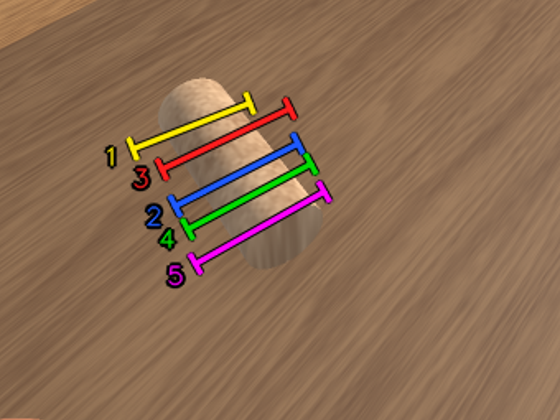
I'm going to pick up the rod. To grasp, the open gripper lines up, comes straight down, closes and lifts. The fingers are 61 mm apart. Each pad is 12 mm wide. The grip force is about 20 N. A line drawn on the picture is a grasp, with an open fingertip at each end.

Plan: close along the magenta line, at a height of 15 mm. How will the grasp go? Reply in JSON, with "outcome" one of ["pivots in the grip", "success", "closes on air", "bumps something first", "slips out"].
{"outcome": "success"}
